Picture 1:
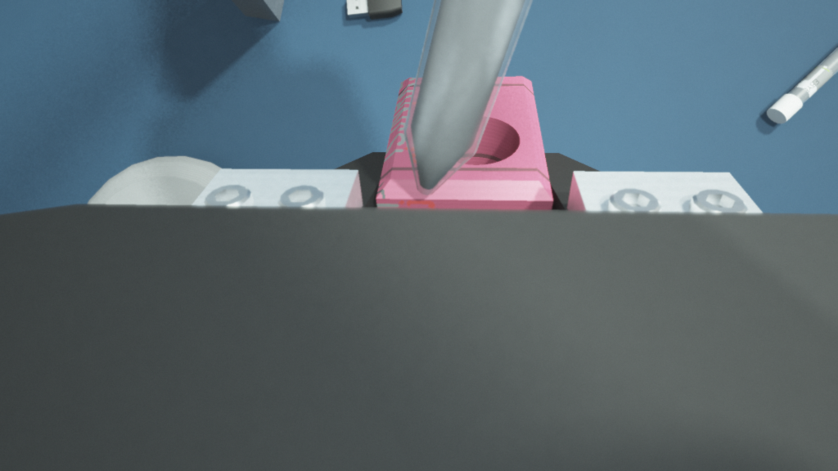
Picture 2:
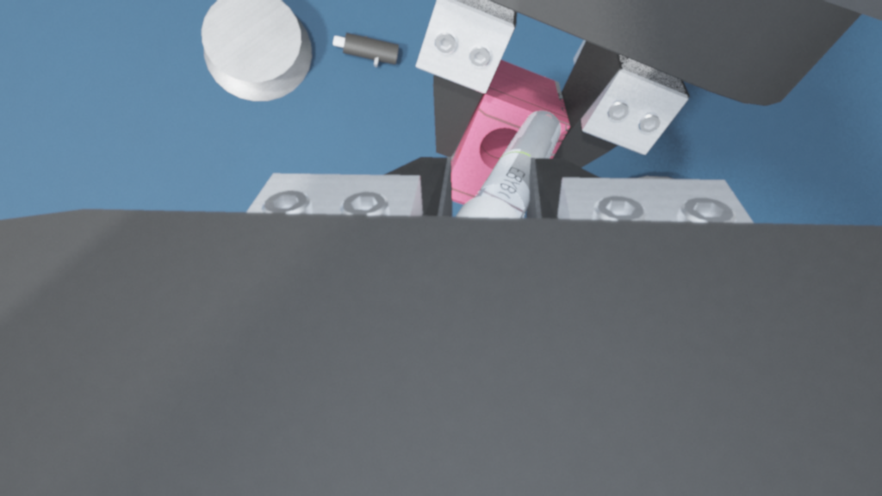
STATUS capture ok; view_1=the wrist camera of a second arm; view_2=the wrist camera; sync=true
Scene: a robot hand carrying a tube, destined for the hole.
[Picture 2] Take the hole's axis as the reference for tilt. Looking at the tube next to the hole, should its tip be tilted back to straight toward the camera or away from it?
Its tip should be tilted back toward the camera.
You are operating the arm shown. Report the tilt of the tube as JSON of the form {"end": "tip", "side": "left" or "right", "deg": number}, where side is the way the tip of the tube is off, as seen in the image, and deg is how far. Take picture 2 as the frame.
{"end": "tip", "side": "right", "deg": 14}
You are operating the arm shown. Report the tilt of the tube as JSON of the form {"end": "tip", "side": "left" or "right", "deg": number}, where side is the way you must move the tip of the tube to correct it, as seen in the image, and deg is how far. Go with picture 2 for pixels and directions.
{"end": "tip", "side": "left", "deg": 14}
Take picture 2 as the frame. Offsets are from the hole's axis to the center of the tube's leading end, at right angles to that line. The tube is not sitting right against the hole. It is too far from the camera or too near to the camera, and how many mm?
Too near to the camera, by 7 mm.
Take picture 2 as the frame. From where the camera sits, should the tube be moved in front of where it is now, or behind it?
behind
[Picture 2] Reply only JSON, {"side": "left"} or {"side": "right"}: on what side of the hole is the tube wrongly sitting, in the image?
{"side": "right"}
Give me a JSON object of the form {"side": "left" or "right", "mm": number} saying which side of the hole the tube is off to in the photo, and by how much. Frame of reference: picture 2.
{"side": "right", "mm": 12}
